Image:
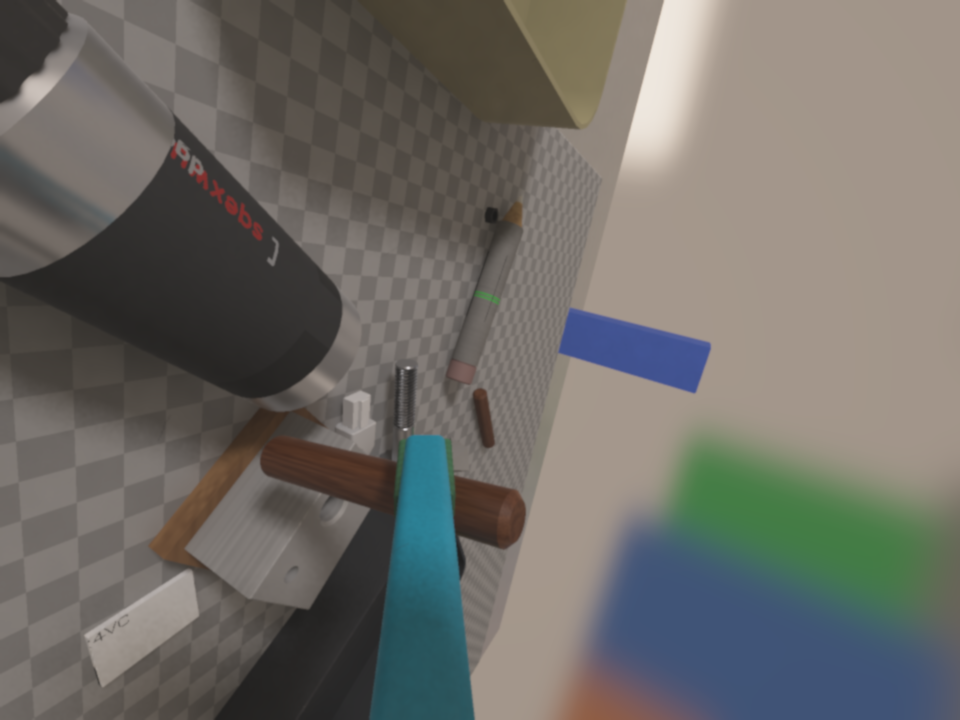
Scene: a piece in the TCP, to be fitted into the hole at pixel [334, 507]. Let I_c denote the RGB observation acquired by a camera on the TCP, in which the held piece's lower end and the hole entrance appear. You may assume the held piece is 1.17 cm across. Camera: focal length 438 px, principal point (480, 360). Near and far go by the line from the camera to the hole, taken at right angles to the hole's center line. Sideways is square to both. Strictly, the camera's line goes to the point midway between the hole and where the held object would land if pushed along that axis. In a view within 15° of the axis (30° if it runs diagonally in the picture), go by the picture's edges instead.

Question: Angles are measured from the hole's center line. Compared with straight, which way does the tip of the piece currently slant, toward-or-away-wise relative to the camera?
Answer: Away from the camera
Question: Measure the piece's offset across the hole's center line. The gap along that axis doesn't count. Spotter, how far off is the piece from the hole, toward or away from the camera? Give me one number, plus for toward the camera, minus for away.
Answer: +46.2 mm
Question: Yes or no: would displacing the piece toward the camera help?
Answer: No
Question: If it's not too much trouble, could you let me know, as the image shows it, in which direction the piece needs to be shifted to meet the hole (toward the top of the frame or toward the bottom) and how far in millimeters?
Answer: Toward the bottom of the frame, 4.6 mm
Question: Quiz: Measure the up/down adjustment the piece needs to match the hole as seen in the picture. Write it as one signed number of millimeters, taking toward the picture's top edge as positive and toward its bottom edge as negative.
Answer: -4.6 mm
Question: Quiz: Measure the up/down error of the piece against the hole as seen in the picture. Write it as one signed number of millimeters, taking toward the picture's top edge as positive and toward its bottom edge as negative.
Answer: +4.6 mm
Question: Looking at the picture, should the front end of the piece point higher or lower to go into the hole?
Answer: higher
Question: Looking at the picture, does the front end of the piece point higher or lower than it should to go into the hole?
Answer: lower
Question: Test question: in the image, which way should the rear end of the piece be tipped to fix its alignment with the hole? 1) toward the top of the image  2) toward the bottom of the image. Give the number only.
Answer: 2
